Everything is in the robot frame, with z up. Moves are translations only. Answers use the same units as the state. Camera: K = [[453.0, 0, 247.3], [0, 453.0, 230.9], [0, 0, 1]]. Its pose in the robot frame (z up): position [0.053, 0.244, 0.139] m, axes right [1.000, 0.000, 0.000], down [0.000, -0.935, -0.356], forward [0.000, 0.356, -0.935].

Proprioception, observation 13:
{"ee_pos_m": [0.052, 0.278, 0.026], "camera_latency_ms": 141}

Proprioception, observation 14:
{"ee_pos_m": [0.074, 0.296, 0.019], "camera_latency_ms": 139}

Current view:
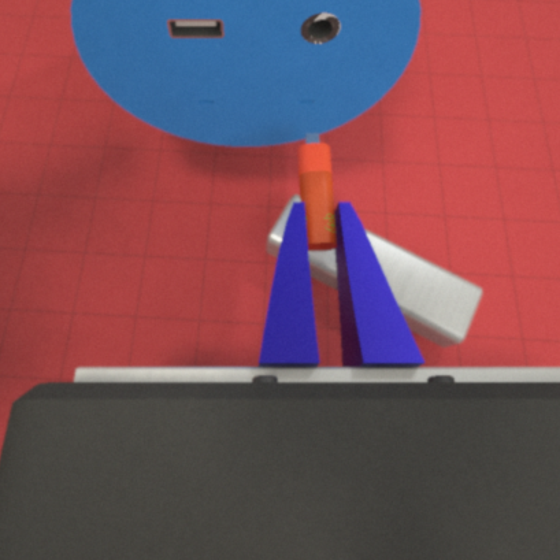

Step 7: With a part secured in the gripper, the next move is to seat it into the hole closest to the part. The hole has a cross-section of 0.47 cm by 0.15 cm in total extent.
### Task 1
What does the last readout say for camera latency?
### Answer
139 ms
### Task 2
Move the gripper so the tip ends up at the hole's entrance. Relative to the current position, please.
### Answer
[-0.002, 0.007, 0.006]
